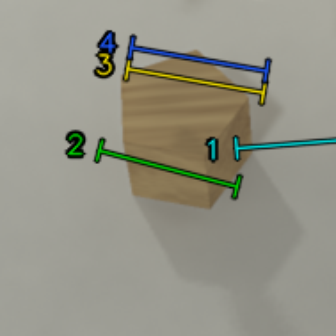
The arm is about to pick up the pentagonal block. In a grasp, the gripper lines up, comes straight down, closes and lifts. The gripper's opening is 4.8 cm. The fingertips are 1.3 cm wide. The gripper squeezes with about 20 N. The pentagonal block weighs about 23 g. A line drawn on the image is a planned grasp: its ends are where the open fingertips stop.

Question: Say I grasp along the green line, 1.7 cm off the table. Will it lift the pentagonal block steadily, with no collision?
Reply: Yes
